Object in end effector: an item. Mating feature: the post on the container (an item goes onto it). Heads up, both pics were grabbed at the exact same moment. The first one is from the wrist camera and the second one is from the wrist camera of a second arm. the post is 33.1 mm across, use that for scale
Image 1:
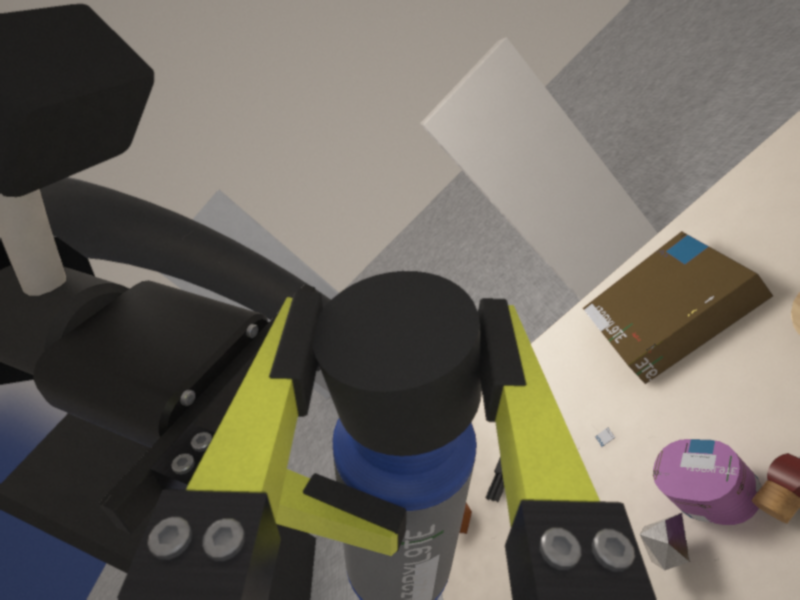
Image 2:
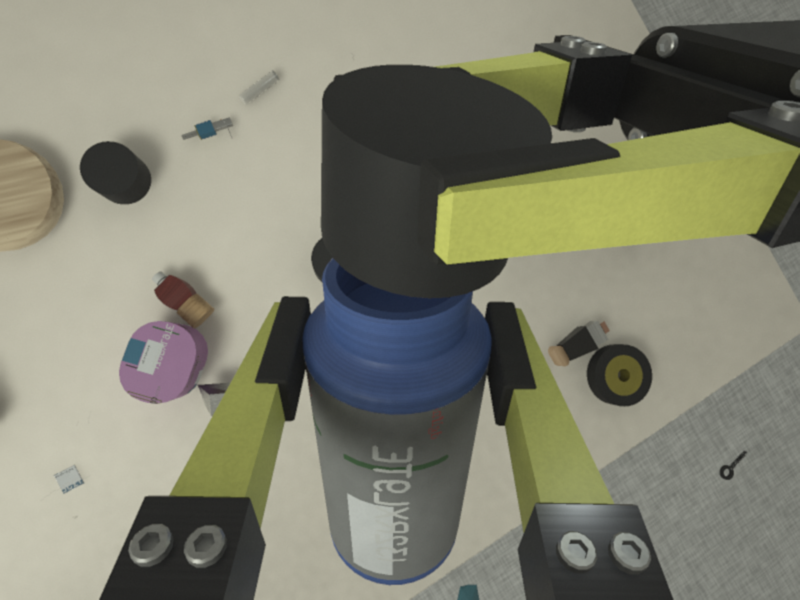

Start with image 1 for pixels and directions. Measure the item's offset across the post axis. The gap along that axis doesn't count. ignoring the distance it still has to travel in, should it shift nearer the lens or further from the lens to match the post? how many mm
further from the lens, 3.9 mm
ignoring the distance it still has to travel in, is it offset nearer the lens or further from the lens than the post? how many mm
nearer the lens, 3.9 mm
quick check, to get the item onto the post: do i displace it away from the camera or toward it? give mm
away from the camera, 3.9 mm
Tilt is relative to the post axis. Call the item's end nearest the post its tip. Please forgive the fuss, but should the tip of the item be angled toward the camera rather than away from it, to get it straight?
Yes
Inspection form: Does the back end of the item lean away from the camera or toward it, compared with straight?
The back end leans 4° toward the camera.
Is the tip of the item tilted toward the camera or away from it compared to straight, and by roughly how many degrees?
Away from the camera, 4°
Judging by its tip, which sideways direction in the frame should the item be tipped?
Left
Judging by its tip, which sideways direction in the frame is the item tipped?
Right
